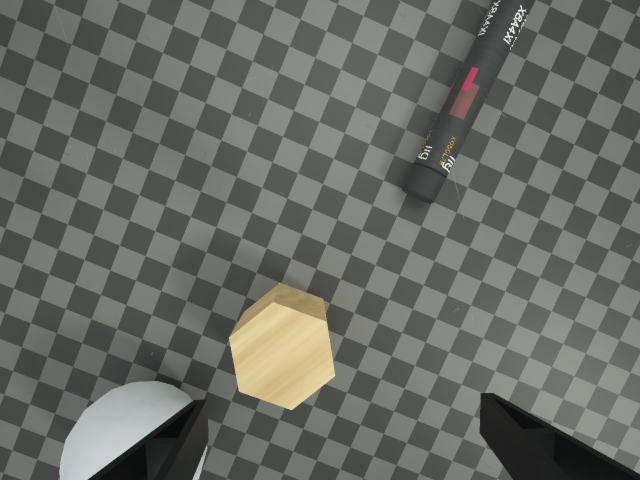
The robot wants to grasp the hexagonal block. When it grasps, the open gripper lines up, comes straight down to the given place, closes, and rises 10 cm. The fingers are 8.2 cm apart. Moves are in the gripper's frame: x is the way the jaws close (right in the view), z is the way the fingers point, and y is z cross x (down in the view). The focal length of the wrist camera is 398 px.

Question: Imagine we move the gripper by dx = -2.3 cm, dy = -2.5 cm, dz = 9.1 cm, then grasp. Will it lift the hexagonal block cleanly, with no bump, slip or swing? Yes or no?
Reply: No

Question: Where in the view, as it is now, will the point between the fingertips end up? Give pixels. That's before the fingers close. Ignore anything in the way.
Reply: [285, 277]
